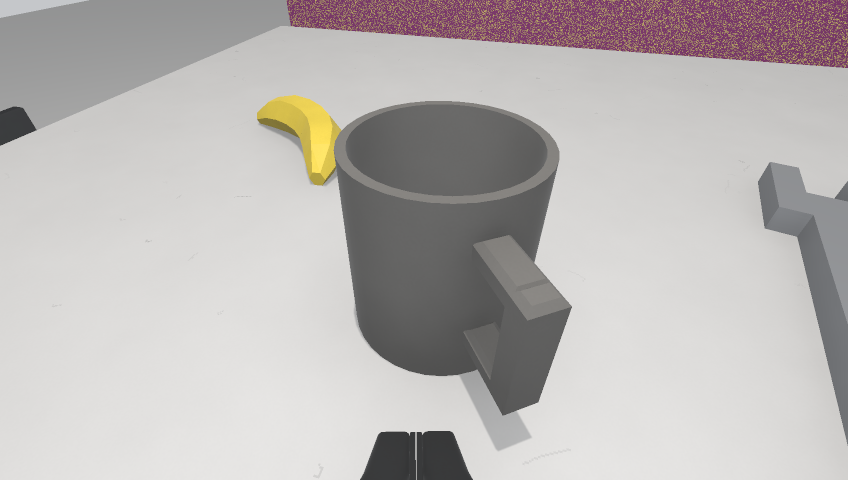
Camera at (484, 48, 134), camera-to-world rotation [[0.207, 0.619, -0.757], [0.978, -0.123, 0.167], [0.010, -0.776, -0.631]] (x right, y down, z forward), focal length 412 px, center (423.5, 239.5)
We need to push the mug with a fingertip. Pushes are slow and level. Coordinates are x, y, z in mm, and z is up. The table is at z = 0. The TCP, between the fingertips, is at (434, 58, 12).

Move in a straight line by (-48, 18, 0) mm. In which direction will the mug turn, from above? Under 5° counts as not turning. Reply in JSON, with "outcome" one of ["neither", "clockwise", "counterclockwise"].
{"outcome": "neither"}
